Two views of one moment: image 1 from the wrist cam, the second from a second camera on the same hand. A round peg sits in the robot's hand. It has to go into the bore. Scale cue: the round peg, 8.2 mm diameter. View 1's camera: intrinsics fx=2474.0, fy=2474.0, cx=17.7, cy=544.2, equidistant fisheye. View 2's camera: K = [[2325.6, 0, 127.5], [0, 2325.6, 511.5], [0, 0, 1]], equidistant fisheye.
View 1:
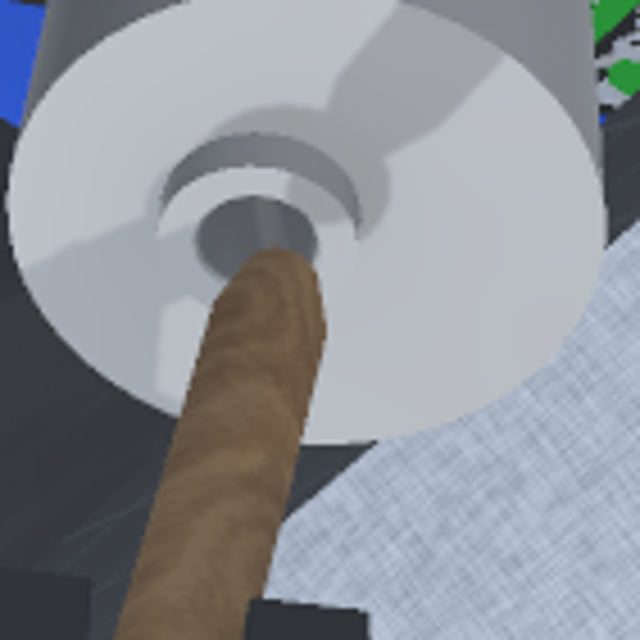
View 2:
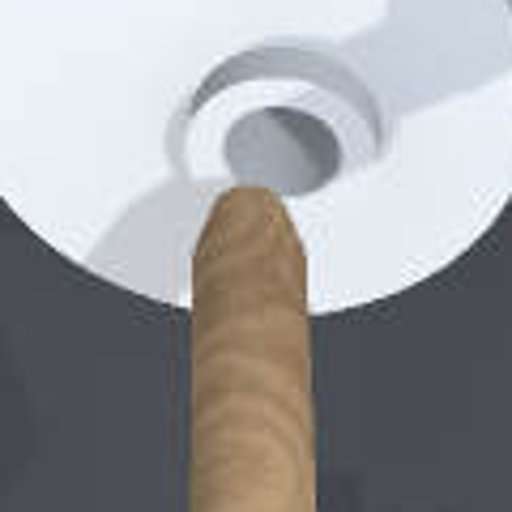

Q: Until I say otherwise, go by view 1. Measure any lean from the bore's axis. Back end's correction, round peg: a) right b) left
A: a
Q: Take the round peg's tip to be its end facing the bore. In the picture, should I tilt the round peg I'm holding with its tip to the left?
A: Yes
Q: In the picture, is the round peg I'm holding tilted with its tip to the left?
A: No
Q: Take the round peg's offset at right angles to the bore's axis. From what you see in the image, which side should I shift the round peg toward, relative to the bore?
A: The left
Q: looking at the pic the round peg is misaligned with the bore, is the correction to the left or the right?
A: to the left
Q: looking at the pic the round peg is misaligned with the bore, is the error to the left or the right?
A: to the right
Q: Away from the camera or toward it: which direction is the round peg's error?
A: Toward the camera.
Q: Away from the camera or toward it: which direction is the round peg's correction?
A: Away from the camera.
